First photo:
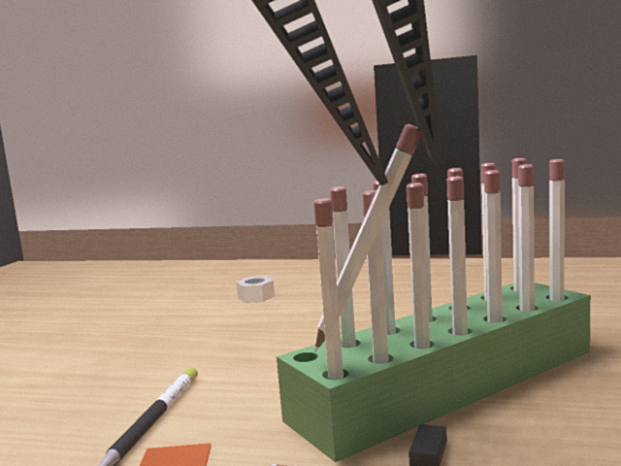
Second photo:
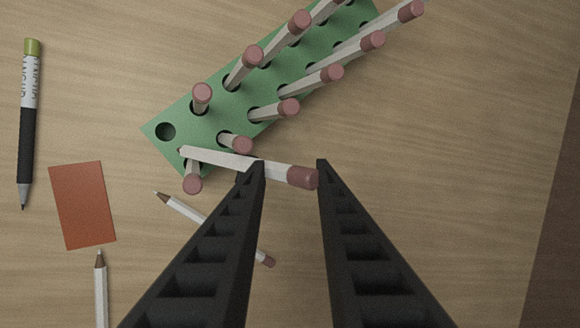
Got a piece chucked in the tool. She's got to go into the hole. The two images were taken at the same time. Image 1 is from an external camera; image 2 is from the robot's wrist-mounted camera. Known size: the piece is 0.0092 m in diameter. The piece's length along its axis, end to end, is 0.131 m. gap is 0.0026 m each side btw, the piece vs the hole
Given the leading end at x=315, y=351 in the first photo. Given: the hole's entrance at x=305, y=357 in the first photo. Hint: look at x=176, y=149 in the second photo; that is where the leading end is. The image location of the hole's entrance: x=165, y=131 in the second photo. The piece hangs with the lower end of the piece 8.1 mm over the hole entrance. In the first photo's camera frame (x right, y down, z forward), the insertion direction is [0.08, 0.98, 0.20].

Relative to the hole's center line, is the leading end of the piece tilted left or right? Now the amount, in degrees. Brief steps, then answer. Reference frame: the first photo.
Leading end at x=315, y=351
50 mm back along its center line: x=350, y=271
If it were straight, that would be at x=307, y=262
The difference has a component of 41.6 px right
At about 1.9 px/mm, that's 41.6 / 1.9 = 21.9 mm
Its rear end leans asin(21.9 / 50) = 26° that way, so its leading end points left
So: Left, 26°
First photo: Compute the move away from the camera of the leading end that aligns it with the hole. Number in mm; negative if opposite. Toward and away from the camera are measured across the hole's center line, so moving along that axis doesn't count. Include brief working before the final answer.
Leading end at x=315, y=351, hole at x=305, y=357
Gap along the axis ≈ 8.1 mm
Pushed straight in, it lands at x=316, y=365
Its miss has a component of 9.4 px closer to the camera
Scale that way ≈ 0.72 px/mm
Offset = 9.4 / 0.72 = 13.1 mm
So: 13.1
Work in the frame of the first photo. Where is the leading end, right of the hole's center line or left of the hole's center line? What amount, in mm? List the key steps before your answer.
Leading end at x=315, y=351, hole at x=305, y=357
Gap along the axis ≈ 8.1 mm
Pushed straight in, it lands at x=316, y=365
Its miss has a component of 10.0 px right
Scale that way ≈ 1.79 px/mm
Offset = 10.0 / 1.79 = 5.6 mm
So: Right, 5.6 mm
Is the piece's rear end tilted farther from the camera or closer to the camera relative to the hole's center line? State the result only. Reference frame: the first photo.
Closer
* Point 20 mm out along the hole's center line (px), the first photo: x=302, y=323
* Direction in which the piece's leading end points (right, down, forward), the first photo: [-0.37, 0.89, 0.27]
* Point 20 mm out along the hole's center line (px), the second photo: x=162, y=132
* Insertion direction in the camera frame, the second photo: [-0.30, -0.11, 0.95]
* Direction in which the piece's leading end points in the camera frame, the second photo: [-0.70, -0.13, 0.71]
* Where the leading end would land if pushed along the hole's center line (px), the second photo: x=176, y=148
